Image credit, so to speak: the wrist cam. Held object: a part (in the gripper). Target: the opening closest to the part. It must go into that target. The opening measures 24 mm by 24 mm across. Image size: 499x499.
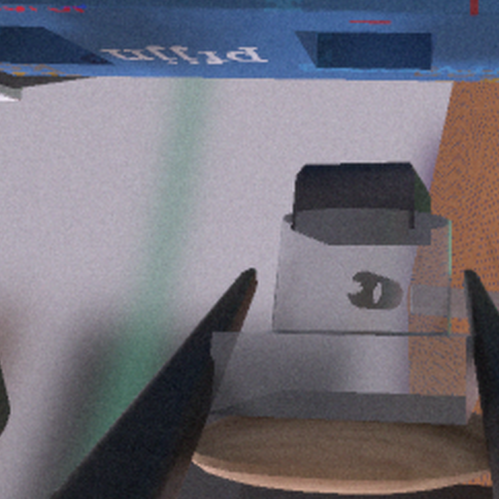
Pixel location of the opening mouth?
(370, 52)
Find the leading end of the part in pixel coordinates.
(369, 175)
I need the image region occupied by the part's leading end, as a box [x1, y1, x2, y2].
[305, 161, 425, 187]
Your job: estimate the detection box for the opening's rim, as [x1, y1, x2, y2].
[293, 31, 437, 69]
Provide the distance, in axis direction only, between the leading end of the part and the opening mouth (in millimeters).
22.9 mm
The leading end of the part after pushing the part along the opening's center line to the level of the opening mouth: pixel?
(372, 59)
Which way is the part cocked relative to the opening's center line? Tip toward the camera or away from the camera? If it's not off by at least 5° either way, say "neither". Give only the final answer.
away
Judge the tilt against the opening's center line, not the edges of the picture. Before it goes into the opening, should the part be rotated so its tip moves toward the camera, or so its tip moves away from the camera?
It should be rotated so its tip moves toward the camera.
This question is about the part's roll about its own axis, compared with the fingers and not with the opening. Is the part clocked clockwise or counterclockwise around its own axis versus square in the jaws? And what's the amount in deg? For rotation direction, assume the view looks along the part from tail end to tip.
counterclockwise, 10°
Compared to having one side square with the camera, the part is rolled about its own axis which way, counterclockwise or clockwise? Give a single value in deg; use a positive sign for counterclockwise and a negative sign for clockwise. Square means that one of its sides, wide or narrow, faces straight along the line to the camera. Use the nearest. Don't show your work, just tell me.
+14
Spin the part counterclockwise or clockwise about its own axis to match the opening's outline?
clockwise
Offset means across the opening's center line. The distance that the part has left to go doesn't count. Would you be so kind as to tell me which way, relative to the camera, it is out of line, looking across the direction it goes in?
Away from the camera
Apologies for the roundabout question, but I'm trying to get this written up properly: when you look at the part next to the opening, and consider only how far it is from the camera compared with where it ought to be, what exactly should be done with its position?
Move it closer to the camera
